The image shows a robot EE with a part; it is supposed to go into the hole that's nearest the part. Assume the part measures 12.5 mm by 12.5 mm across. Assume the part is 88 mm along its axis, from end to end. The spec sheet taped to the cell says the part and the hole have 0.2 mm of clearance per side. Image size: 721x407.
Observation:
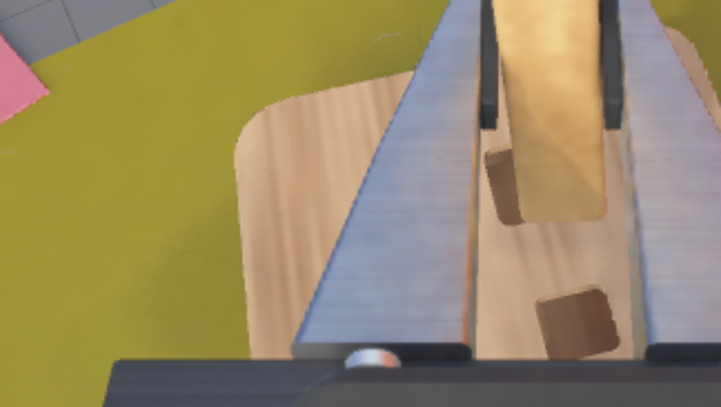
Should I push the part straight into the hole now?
Not yet. Turn the part 13 degrees counterclockwise, as seen from its top. Shift the part 0.05 cm right and 0.08 cm away from the camera. Then slide it straight in.

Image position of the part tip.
(562, 186)

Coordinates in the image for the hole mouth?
(577, 322)

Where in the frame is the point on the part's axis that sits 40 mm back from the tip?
(548, 12)

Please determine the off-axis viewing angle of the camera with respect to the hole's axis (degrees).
27 degrees

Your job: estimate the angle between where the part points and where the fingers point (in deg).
89 degrees

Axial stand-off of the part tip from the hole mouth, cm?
4.49 cm

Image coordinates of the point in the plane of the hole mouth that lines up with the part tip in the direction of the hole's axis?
(574, 327)
